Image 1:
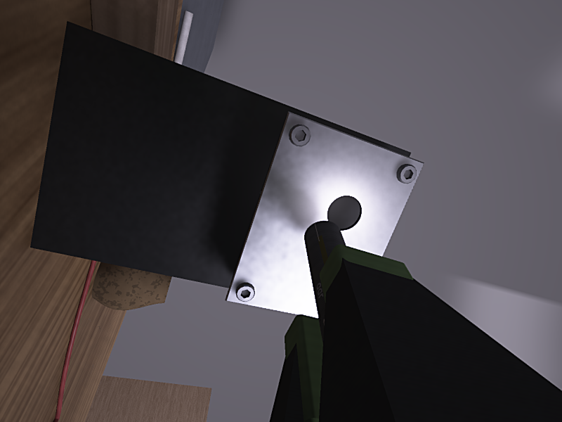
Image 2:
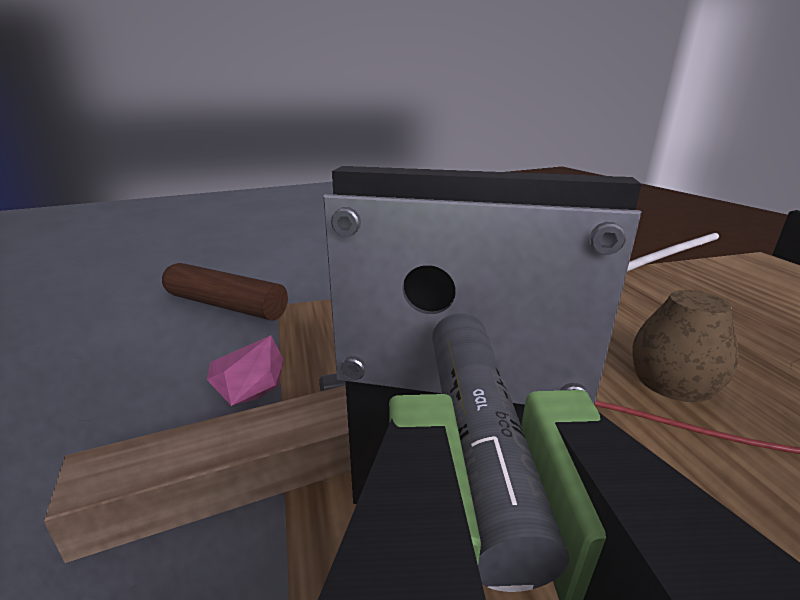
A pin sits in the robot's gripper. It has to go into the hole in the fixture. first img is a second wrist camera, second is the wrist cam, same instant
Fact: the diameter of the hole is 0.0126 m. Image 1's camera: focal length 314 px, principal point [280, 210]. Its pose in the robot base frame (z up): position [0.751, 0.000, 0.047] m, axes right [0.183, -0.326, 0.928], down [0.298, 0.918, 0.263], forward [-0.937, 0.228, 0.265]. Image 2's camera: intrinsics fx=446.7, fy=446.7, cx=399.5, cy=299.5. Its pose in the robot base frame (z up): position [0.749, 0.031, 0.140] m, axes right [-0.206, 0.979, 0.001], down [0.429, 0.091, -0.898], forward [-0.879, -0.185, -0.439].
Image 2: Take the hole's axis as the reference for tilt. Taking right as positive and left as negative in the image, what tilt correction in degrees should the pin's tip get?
14.8°
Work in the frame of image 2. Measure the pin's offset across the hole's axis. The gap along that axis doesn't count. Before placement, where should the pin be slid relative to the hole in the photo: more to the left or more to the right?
It should be slid more to the left.
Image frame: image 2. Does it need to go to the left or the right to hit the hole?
left
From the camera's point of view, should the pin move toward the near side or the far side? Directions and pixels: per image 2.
Toward the near side.
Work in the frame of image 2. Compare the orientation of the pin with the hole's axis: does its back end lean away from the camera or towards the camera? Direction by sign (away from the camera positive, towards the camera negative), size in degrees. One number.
0.9
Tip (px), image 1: [322, 236]
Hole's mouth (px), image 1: [344, 213]
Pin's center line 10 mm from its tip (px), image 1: [327, 255]
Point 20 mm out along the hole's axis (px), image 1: [371, 234]
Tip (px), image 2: [458, 335]
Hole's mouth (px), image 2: [428, 290]
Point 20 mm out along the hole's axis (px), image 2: [413, 332]
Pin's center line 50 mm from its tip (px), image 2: [518, 554]
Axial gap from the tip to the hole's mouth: 6.6 mm
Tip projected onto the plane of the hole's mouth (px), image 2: [461, 321]
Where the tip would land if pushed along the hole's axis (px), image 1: [316, 229]
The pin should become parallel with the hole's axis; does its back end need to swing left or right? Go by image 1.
Right
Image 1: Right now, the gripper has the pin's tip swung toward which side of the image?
Right
